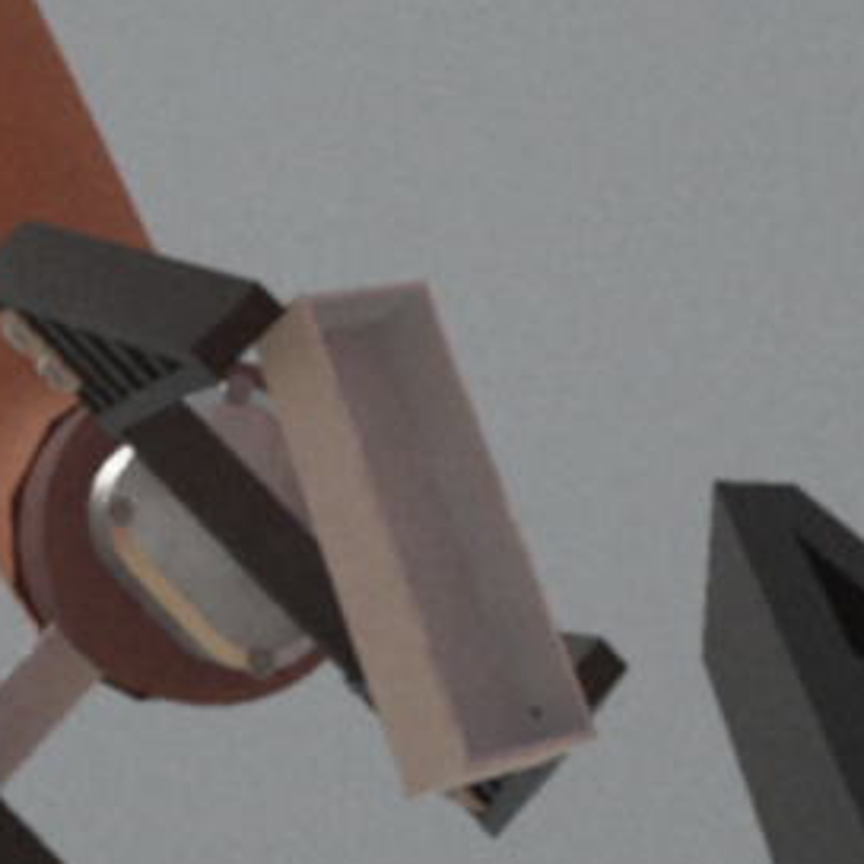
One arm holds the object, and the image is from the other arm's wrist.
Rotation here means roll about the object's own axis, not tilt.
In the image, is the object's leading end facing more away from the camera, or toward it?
toward
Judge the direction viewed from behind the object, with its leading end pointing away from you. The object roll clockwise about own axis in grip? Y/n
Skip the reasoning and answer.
no
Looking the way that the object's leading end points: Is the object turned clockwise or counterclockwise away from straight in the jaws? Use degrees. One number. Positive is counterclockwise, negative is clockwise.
+32
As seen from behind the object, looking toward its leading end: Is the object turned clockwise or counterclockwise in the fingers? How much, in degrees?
32° counterclockwise
